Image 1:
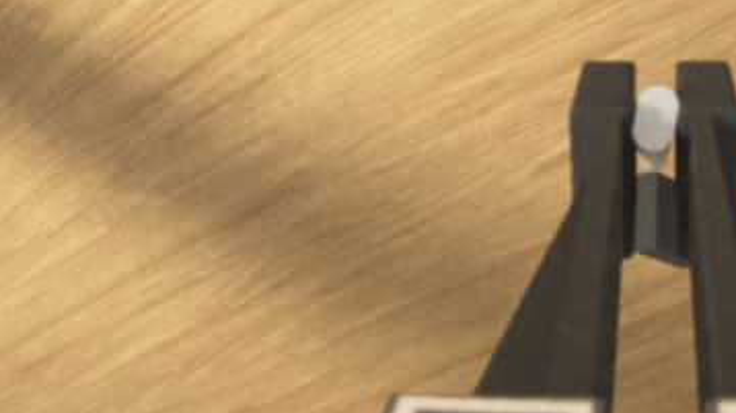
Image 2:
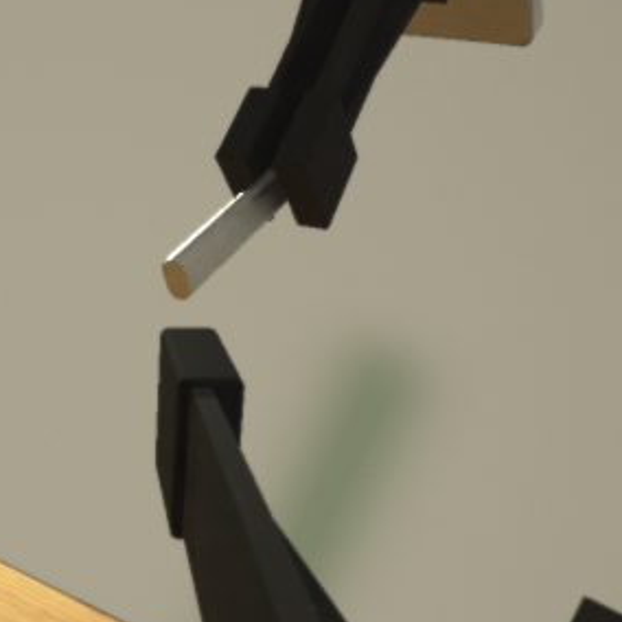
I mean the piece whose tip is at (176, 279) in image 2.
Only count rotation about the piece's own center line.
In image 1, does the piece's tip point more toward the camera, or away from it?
away

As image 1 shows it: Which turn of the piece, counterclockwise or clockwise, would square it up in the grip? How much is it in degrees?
counterclockwise, 9 degrees

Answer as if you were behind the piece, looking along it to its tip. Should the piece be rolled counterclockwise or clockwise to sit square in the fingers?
counterclockwise
